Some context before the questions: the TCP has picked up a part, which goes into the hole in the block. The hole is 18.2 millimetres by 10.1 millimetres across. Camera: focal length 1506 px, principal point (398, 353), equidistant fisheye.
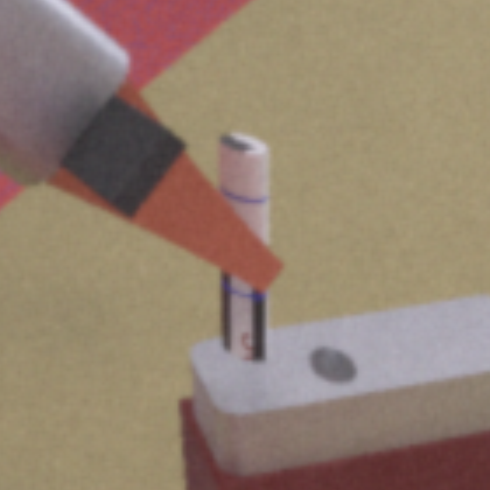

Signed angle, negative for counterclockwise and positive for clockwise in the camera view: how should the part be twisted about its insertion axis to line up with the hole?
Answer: 15°
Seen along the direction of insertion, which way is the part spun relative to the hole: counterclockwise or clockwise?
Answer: It's spun counterclockwise.
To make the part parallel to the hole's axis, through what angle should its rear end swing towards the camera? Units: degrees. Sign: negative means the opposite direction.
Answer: 4
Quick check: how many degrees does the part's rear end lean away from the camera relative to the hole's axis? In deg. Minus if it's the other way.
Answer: 4
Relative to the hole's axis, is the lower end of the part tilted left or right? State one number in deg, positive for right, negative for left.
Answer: -2
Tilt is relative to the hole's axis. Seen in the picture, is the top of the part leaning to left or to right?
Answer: right
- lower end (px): (244, 349)
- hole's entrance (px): (332, 365)
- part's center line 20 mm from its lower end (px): (243, 266)
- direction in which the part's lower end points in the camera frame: [-0.03, 0.91, 0.42]
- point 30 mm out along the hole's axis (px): (330, 247)
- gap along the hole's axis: 7.8 mm
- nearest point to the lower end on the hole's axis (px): (332, 335)
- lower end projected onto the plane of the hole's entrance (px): (246, 379)
